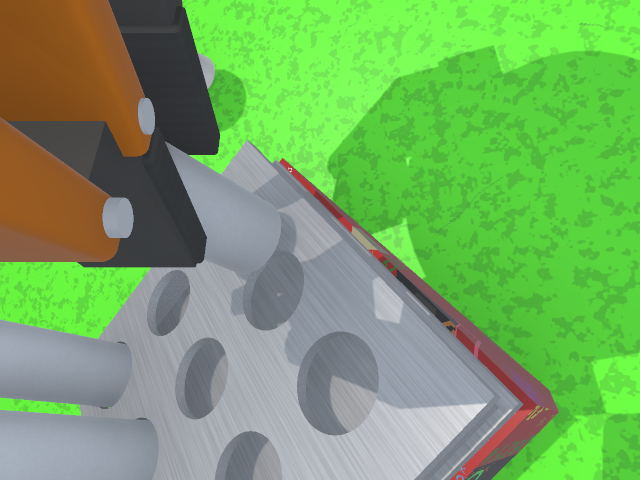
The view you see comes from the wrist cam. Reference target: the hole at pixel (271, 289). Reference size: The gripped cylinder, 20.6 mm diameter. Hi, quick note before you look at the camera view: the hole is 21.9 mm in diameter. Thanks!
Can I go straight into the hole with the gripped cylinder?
No. Move the gripped cylinder 11 mm toward the bottom of the picture and 8 mm to the near side. Then push it straight in.
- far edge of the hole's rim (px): [247, 277]
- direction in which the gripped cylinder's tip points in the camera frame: [0.59, 0.34, 0.73]
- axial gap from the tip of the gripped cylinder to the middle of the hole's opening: 7 mm
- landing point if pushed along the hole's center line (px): [269, 245]
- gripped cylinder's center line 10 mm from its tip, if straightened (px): [224, 223]
